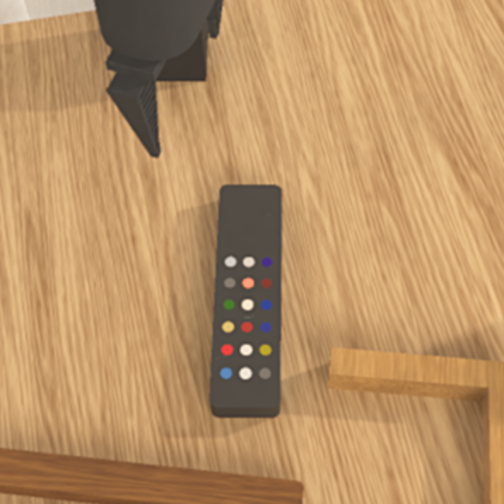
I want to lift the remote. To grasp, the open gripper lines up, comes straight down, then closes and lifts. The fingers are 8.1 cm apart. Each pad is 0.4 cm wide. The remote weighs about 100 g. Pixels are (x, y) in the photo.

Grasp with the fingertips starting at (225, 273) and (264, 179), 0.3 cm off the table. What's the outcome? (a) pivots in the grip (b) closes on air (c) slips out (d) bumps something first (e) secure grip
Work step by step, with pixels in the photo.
Way in: a finger hits the remote at (221, 264).
Answer: d
